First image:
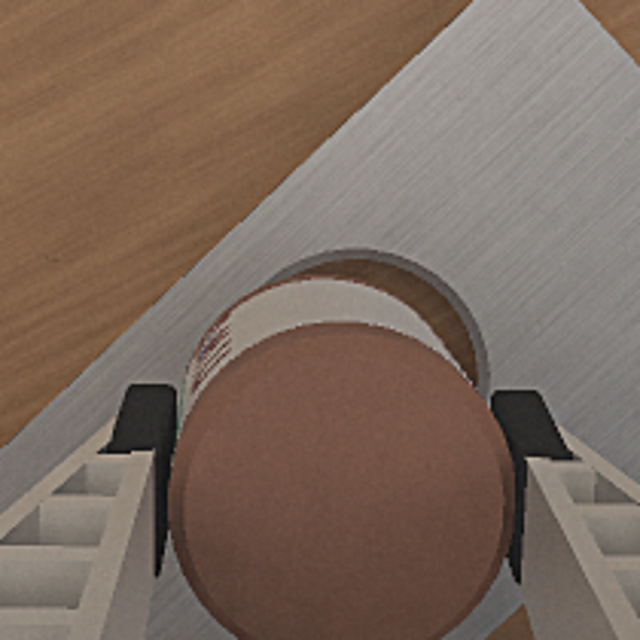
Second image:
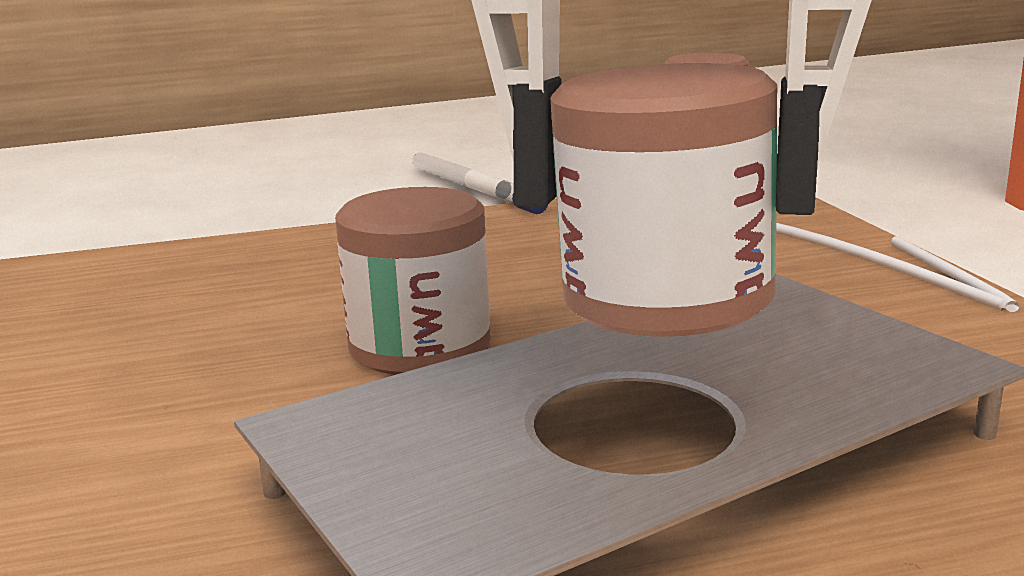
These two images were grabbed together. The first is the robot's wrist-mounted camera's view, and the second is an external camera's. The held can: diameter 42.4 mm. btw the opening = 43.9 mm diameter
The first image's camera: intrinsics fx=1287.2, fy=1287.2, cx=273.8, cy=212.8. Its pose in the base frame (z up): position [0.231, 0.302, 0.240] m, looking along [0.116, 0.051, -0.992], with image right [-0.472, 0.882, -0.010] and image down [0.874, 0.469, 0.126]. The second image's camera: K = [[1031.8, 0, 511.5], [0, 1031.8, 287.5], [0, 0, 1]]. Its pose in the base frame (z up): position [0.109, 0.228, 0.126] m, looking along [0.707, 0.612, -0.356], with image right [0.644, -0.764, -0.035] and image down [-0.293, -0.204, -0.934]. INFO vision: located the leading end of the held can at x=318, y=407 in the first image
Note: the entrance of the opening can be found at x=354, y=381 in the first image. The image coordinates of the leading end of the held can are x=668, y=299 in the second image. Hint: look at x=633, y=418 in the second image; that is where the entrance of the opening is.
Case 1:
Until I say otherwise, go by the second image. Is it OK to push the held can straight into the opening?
Not yet. Swing the held can's back end 3° right, pivoting on its leading end. Move the held can 6.8 mm left and 4.4 mm farther from the camera. Then slide it straight in.
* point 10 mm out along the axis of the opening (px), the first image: x=357, y=397
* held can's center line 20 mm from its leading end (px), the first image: x=328, y=447
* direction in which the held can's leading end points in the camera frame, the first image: [-0.04, -0.13, 0.99]
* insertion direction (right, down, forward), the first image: [0.01, -0.13, 0.99]
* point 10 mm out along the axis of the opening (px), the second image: x=634, y=377
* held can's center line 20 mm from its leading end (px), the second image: x=665, y=204
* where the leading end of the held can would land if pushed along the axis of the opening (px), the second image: x=665, y=429
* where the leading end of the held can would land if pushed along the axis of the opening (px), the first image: x=314, y=360
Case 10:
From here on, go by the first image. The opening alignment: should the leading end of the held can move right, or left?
right
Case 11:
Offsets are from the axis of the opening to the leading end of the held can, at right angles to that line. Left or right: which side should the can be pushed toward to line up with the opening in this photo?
right
